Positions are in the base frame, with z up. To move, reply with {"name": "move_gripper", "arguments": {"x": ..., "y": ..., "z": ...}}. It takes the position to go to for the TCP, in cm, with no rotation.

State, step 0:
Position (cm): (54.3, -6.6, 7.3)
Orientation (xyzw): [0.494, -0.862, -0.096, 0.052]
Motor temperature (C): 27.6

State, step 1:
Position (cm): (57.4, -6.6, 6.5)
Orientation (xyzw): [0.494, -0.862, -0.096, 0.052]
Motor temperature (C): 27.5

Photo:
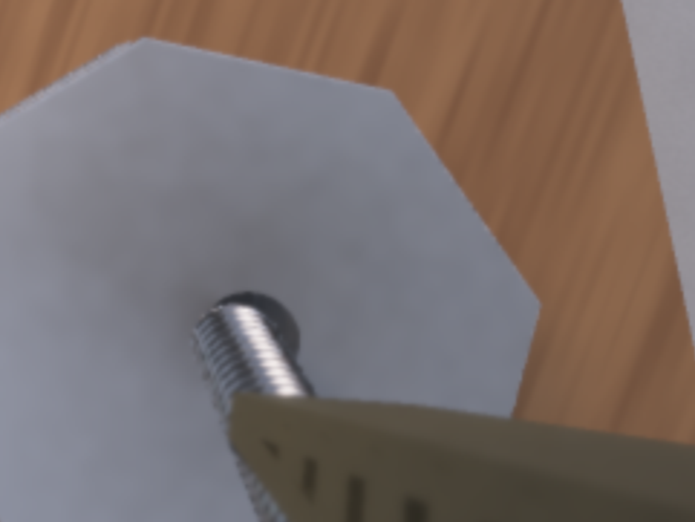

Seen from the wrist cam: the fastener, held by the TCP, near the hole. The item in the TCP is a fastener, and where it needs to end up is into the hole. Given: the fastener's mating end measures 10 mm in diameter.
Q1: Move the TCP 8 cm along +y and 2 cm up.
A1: {"name": "move_gripper", "arguments": {"x": 57.4, "y": 1.4, "z": 8.5}}
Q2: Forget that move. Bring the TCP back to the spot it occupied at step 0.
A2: {"name": "move_gripper", "arguments": {"x": 54.3, "y": -6.6, "z": 7.3}}
